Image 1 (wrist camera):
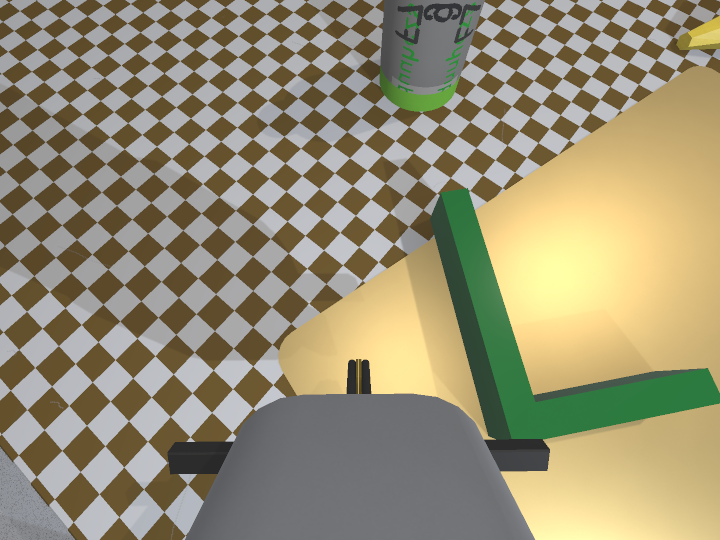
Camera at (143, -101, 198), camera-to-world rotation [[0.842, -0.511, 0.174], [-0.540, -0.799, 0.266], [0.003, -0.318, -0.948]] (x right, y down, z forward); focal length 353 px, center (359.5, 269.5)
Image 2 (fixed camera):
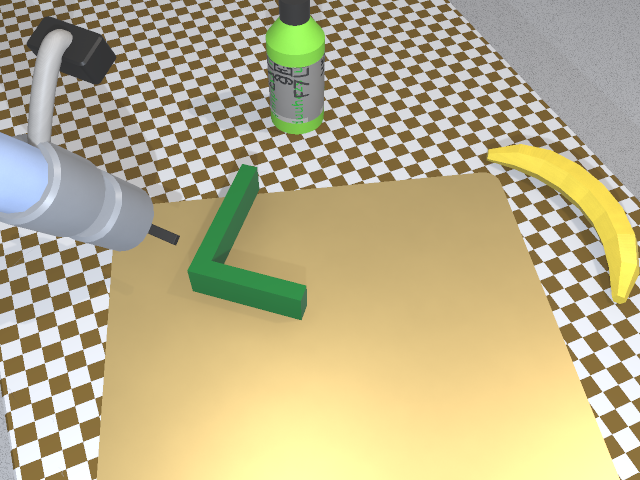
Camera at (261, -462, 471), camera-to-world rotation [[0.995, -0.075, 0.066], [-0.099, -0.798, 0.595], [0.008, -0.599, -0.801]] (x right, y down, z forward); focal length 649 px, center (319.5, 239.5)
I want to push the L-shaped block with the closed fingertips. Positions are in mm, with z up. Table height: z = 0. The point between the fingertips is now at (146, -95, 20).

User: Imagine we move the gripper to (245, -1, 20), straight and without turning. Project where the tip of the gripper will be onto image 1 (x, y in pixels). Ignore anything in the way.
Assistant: (412, 145)

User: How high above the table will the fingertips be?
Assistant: 20 mm

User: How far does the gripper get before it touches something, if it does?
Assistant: All the way
